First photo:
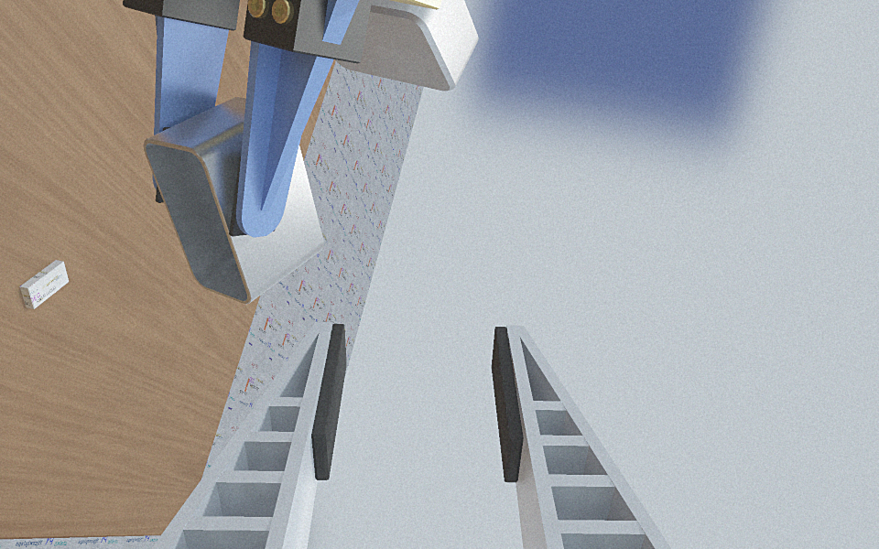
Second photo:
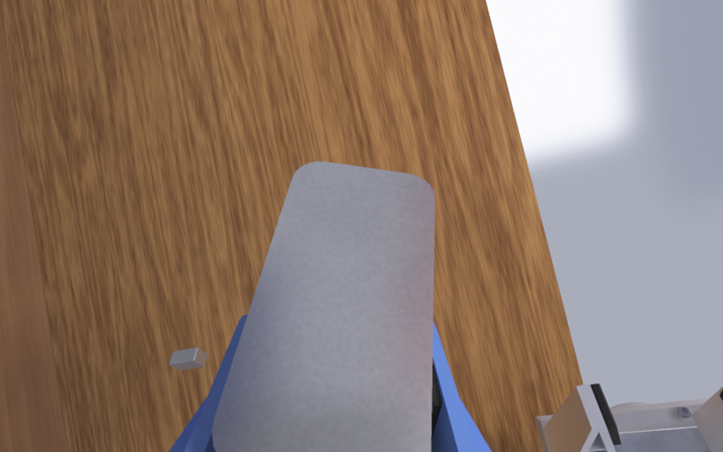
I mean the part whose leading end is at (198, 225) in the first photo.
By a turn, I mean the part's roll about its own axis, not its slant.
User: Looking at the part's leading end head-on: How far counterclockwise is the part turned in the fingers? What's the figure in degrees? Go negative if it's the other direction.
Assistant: 7.6

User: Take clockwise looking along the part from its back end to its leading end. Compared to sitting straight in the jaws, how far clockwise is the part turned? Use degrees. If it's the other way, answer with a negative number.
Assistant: 7.6

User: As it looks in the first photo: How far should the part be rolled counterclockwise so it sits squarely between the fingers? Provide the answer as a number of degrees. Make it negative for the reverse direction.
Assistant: -7.6

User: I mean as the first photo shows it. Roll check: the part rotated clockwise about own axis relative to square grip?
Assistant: no

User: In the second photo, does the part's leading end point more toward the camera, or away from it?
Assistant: away
